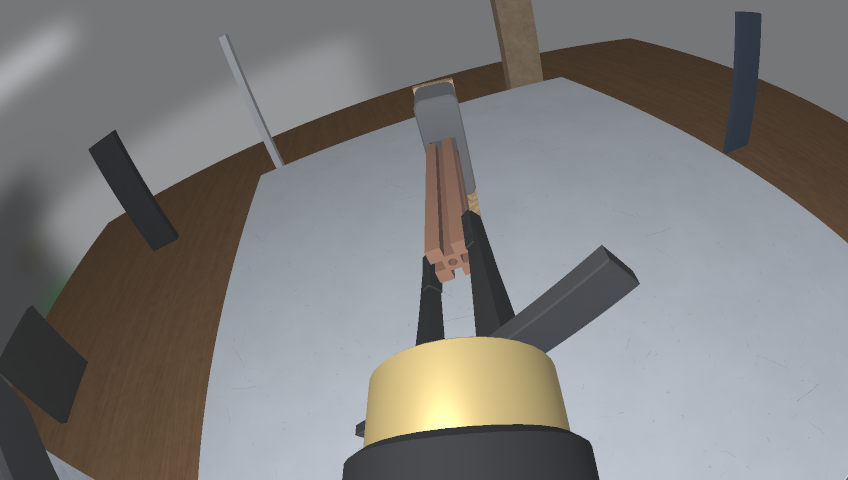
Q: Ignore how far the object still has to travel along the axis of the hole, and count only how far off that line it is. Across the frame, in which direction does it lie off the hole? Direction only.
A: left
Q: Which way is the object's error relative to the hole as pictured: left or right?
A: Left
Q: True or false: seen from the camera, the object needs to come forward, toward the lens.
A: False
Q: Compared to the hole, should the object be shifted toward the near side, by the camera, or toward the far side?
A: Toward the far side, 6.7 mm.
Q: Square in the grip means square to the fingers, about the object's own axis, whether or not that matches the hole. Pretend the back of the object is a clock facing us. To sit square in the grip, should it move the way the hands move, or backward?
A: It should move backward, 31.6°.
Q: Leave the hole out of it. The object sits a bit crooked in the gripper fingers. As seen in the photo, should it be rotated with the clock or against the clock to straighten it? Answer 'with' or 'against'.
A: against
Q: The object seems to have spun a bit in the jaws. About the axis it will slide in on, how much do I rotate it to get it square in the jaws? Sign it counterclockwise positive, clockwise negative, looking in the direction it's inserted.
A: 31.6°
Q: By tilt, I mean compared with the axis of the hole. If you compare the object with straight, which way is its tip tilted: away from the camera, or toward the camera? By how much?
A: Away from the camera, 3.4 degrees
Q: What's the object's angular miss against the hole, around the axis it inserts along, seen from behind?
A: 9.5 degrees counterclockwise
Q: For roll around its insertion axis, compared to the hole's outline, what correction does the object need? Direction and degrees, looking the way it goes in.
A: Clockwise 9.5°
